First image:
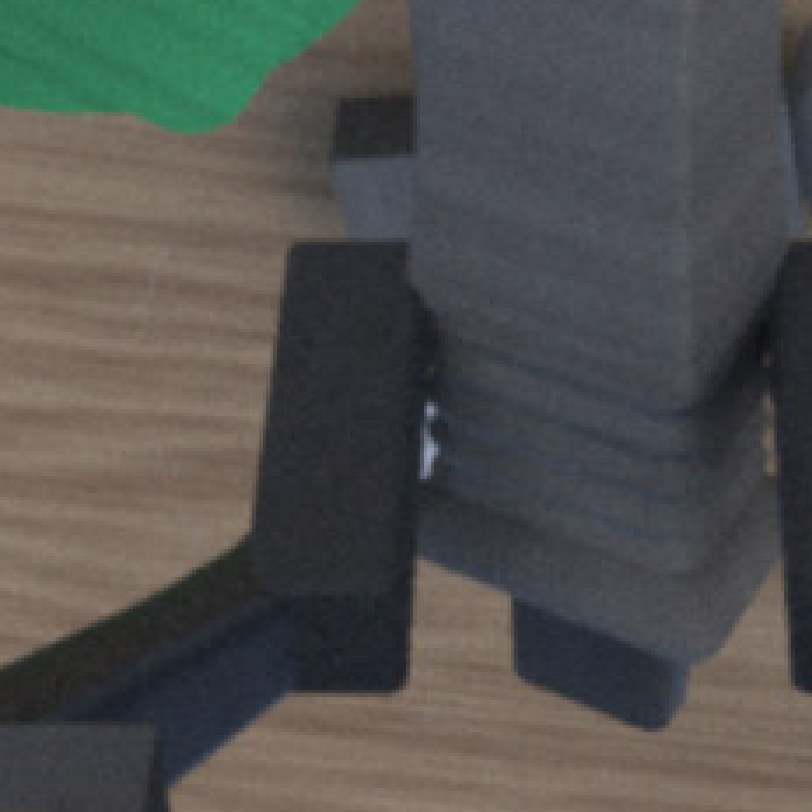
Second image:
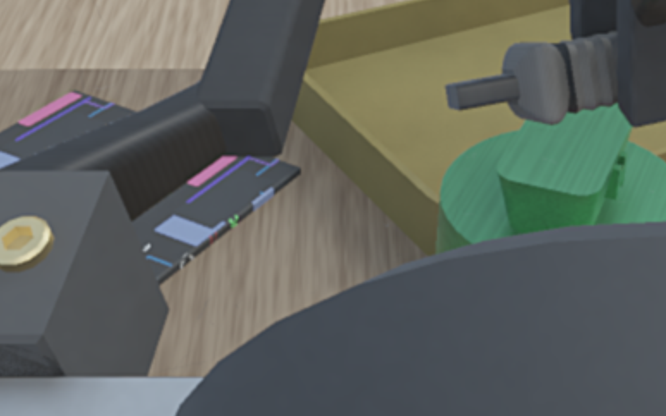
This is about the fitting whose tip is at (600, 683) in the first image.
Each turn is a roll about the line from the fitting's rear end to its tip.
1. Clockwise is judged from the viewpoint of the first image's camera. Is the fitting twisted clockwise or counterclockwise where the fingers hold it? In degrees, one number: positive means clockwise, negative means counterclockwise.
28
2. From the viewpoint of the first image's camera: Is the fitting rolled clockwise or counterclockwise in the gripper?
clockwise
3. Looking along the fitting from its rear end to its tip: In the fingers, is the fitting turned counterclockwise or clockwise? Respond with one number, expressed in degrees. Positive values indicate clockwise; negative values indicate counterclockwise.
28
